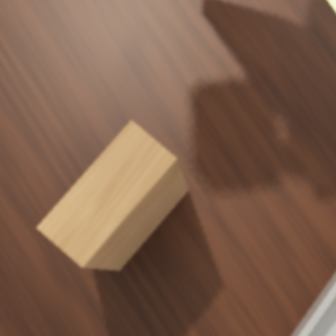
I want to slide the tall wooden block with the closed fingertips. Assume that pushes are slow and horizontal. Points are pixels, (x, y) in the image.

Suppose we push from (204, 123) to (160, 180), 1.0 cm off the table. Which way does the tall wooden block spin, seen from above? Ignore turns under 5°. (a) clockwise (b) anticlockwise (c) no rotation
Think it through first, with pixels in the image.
In the image, it goes mostly down.
The center of mass is at (124, 205). Projected to the push's height, it's at (135, 213).
The push's line passes through the center of mass.
Pushing down, through the center of mass, slides it with almost no turn.
Answer: c
